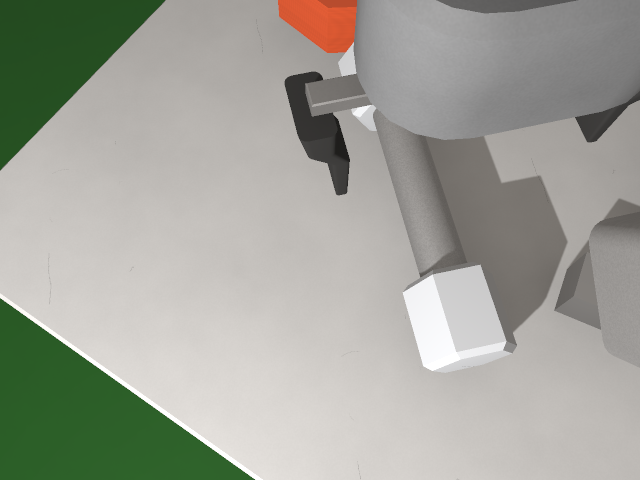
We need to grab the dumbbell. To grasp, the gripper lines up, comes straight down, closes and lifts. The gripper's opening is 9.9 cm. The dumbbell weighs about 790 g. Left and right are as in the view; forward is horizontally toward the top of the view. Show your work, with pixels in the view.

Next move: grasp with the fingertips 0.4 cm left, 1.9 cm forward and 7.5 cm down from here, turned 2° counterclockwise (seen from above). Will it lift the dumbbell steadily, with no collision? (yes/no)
Open fingertips: (329, 214) and (505, 170)
Their height above the table: 1.6 cm
Way in: clear.
The fingers overlap it by 1.6 cm from their tips.
Width at the pads: 2.4 cm
Once gripped, the pads press on it head-on.
Weight: about 790 g
Center of mass: (418, 189), 0.1 cm horizontally from the middle of where it's gripped
The pads can hold that.
Answer: yes
